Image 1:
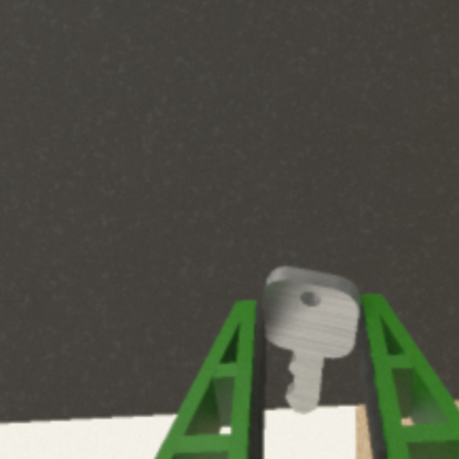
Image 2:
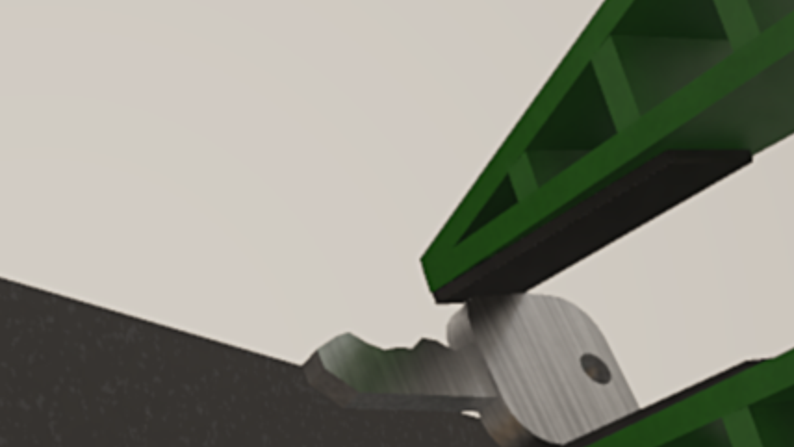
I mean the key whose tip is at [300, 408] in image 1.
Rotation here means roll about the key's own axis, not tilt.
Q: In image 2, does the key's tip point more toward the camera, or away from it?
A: toward
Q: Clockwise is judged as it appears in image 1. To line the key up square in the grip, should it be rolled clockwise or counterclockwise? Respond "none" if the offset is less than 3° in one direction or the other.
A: counterclockwise
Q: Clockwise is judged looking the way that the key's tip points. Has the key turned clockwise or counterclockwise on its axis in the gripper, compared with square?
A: clockwise
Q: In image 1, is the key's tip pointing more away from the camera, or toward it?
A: away
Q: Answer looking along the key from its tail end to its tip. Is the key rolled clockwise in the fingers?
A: yes
